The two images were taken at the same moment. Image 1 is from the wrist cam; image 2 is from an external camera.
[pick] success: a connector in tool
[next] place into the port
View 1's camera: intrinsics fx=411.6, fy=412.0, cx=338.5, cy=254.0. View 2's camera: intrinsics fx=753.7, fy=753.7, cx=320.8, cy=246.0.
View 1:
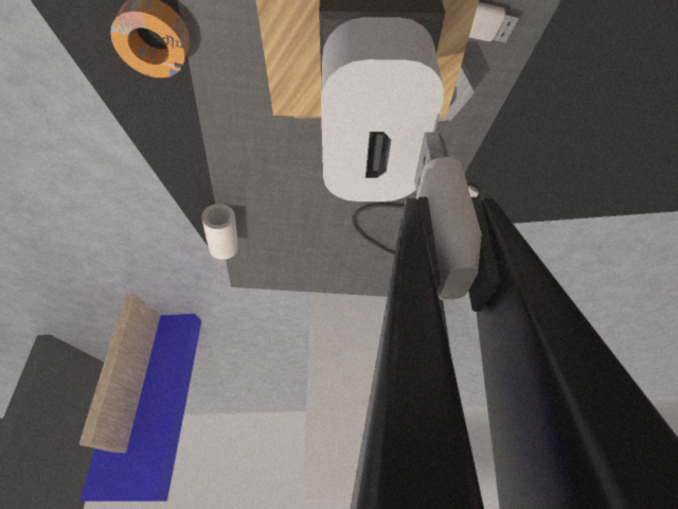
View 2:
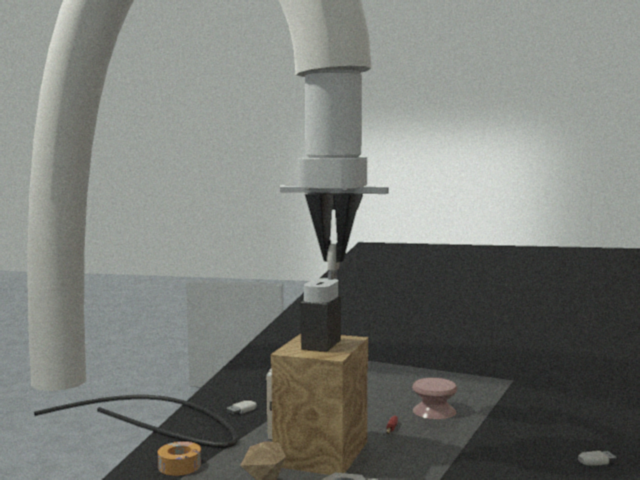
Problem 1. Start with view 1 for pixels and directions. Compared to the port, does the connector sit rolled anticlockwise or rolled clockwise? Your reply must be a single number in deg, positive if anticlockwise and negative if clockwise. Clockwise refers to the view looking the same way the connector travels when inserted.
+1

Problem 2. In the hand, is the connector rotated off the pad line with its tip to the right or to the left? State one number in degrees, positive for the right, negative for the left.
-2

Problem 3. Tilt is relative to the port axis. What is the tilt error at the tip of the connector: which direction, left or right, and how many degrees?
Left, 2°

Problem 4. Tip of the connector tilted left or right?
Left

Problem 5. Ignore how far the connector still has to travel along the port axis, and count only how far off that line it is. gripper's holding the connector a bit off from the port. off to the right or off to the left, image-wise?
to the right

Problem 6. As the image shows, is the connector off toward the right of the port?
Yes

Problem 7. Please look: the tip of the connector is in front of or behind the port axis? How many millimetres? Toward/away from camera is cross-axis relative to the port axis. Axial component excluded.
1.5 mm in front

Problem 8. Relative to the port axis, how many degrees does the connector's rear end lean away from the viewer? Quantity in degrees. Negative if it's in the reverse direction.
-1

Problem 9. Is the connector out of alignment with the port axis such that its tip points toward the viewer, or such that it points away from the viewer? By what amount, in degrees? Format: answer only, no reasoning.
1° away

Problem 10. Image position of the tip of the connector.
(429, 156)

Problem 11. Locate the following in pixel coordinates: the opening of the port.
(378, 156)

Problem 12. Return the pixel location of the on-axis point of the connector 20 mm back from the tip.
(445, 230)

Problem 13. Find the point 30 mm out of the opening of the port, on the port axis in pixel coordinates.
(386, 268)

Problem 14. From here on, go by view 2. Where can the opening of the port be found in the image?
(320, 283)

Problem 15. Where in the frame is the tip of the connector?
(332, 278)

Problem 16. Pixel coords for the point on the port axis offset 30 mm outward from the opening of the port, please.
(320, 250)

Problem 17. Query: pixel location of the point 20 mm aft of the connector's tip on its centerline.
(333, 257)

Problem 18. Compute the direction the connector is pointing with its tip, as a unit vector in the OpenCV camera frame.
[-0.04, 0.99, 0.13]

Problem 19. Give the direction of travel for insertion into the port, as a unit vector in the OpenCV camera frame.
[0.00, 0.99, 0.14]

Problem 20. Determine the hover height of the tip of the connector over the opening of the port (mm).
4.1

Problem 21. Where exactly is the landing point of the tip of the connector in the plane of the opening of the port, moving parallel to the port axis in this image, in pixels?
(332, 283)

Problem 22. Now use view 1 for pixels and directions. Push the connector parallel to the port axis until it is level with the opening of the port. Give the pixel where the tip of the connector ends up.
(426, 143)
